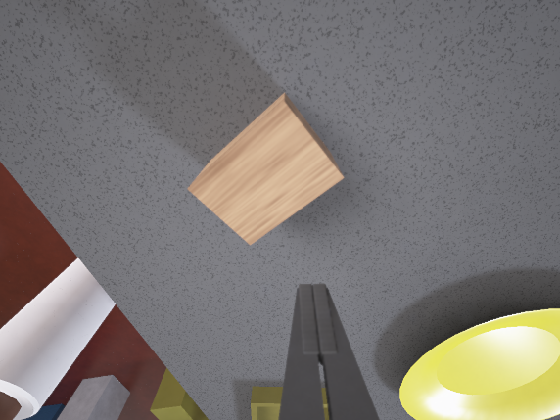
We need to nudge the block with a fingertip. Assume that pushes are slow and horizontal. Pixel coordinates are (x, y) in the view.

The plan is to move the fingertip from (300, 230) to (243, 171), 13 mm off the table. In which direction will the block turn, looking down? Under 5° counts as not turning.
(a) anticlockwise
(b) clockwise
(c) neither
b
